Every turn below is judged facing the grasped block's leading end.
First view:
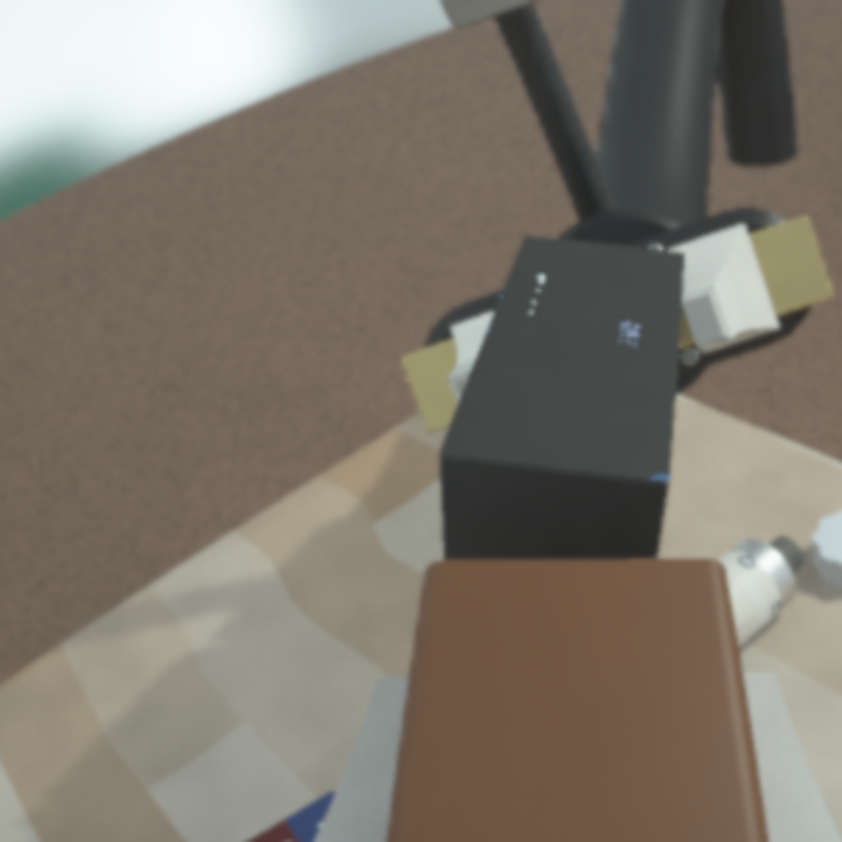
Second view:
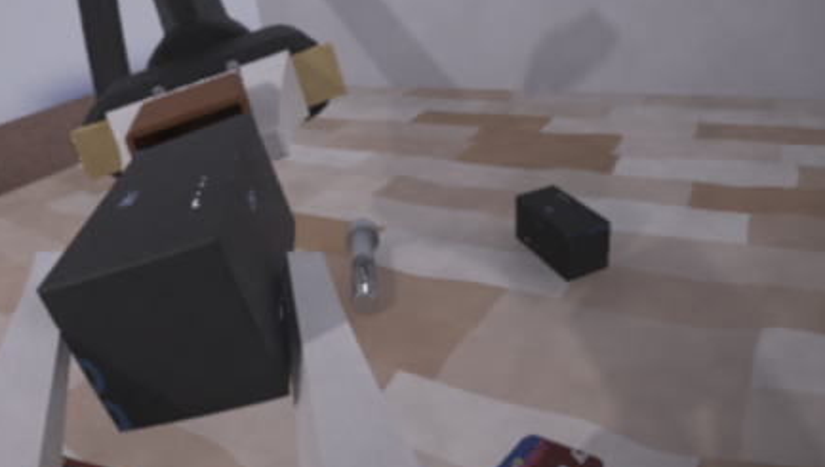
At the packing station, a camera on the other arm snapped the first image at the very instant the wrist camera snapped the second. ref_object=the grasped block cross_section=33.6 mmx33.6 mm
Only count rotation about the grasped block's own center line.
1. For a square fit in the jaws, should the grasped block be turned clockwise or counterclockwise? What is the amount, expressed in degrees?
23.7° counterclockwise
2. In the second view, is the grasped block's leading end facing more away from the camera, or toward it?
Away
